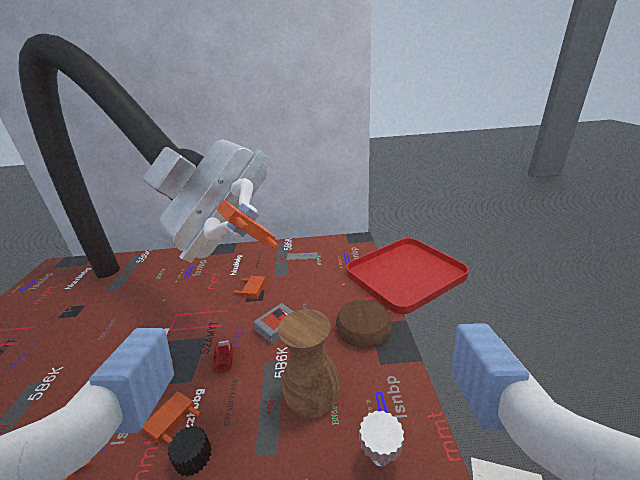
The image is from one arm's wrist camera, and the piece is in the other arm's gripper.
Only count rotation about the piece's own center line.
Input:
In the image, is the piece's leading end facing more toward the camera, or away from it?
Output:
toward

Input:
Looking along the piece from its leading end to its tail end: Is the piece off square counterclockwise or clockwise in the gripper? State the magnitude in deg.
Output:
0°
